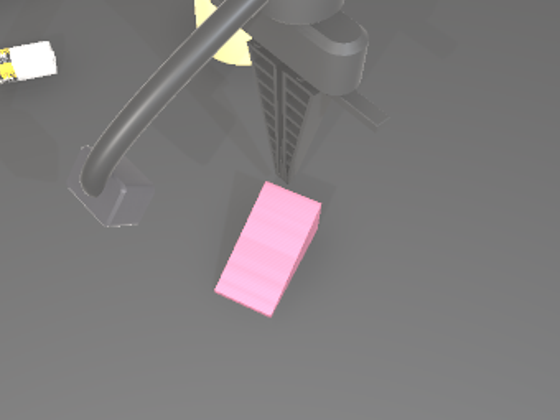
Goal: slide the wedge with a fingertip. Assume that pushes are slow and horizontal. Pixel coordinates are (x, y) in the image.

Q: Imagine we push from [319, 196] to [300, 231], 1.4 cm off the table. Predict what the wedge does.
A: It slides, and turns clockwise by about 25° (seen from above).
